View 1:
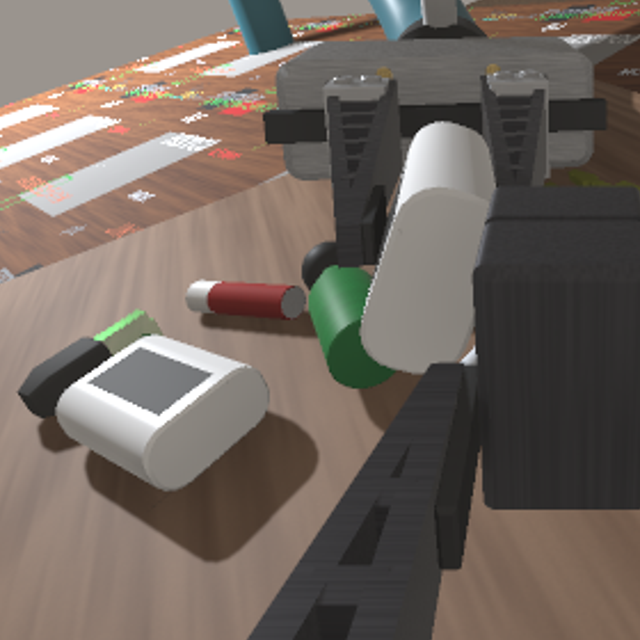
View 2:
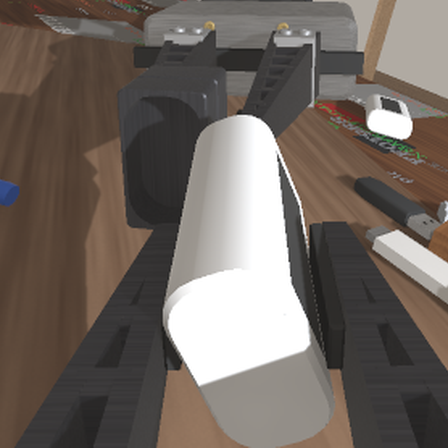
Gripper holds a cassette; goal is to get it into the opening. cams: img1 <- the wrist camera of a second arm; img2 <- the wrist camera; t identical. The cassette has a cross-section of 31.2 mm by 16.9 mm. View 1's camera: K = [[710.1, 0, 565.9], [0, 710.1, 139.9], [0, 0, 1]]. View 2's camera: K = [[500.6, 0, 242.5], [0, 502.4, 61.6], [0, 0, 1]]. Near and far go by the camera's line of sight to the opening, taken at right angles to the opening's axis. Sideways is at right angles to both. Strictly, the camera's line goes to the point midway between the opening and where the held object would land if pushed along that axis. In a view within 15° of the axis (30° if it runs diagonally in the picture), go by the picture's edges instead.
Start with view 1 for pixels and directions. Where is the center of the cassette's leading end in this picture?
[432, 286]
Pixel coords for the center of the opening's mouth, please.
[566, 294]
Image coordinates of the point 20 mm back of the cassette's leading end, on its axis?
[435, 237]
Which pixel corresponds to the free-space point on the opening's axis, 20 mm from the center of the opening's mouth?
[566, 233]
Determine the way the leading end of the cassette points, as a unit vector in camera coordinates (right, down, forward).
[0.15, 0.24, -0.96]
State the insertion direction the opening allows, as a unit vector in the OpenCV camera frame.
[0.00, 0.33, -0.94]
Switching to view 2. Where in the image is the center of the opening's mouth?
[164, 164]
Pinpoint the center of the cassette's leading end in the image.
[249, 177]
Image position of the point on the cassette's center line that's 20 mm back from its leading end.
[250, 237]
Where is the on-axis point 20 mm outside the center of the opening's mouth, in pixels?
[131, 208]
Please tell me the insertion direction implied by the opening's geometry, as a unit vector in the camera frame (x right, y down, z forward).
[0.16, -0.24, 0.96]
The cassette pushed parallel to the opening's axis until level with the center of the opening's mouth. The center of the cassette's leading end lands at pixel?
[252, 171]
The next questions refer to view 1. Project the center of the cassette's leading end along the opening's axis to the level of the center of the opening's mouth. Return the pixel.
[428, 296]
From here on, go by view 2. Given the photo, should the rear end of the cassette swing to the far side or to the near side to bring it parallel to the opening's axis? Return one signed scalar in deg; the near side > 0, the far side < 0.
0
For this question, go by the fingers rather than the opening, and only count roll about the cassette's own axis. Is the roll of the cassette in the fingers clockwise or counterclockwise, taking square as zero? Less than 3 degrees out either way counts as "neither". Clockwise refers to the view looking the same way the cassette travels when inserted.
counterclockwise
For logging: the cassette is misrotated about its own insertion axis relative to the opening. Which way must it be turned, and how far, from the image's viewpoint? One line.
clockwise 20 degrees
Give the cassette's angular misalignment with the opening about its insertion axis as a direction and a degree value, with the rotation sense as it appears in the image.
anticlockwise 20 deg
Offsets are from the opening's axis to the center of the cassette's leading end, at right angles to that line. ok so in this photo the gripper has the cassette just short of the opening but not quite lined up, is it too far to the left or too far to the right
too far to the right
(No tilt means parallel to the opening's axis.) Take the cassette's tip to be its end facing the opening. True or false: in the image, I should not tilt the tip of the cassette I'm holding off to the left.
True
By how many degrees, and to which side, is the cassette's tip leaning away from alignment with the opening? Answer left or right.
10 degrees, left
